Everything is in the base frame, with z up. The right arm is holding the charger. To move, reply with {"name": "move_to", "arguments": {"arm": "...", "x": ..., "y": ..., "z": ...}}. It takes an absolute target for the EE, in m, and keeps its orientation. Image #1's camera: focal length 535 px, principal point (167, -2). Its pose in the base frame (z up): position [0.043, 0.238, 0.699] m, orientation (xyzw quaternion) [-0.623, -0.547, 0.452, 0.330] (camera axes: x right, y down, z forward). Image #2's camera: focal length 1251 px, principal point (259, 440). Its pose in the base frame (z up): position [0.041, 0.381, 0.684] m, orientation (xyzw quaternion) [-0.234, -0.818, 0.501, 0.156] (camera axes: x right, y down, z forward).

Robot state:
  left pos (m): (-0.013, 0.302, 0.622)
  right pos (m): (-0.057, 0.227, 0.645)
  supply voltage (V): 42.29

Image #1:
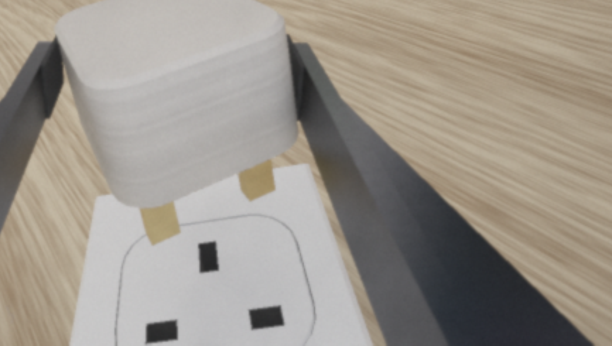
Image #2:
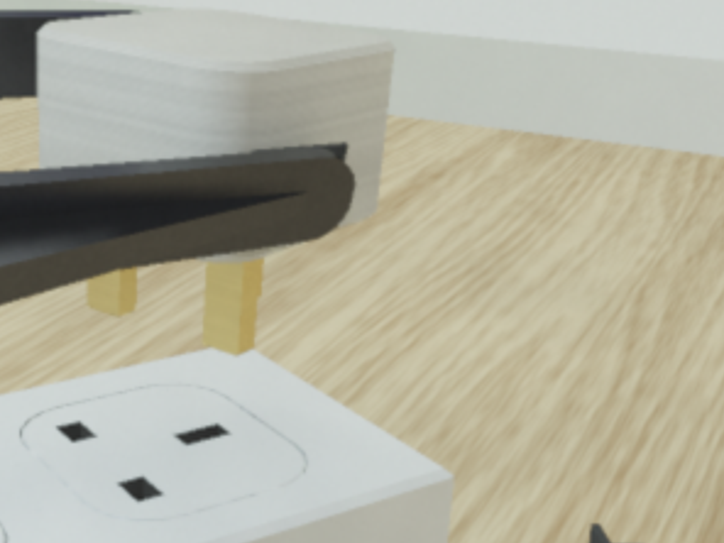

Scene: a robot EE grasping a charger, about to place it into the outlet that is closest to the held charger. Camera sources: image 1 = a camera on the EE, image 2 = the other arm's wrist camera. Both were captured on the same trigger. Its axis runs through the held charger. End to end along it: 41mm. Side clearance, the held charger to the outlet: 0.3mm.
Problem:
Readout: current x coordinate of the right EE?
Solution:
-0.057
